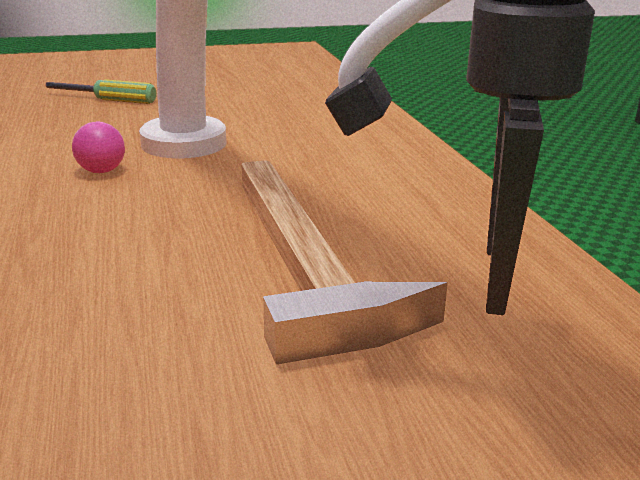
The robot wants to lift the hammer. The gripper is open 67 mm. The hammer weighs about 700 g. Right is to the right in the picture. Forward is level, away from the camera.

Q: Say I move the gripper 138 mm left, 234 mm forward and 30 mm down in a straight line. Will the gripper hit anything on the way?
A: Yes
